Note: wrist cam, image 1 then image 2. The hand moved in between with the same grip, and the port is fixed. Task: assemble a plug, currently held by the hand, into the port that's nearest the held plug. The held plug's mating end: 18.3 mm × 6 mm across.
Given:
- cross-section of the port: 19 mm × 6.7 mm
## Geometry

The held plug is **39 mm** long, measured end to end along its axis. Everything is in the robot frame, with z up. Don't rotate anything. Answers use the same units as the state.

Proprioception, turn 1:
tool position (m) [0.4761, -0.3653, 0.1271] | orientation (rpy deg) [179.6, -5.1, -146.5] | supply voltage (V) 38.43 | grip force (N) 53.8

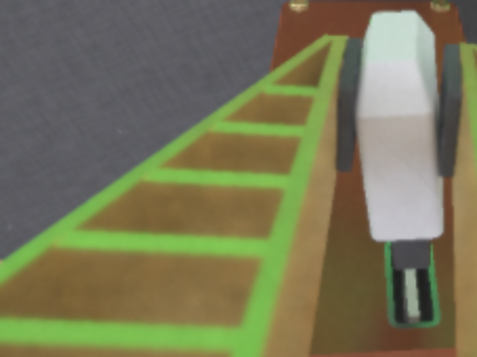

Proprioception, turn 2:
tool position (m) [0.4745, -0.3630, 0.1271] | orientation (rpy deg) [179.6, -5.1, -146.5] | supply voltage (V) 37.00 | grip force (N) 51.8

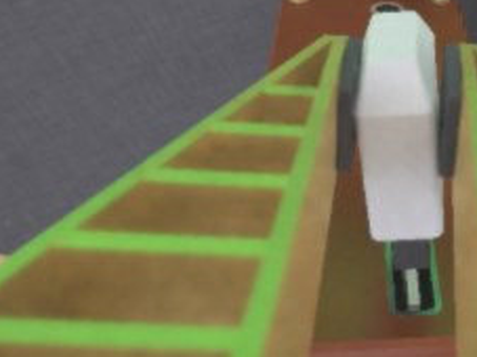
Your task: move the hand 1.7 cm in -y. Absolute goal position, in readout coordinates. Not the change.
[0.4745, -0.3800, 0.1271]
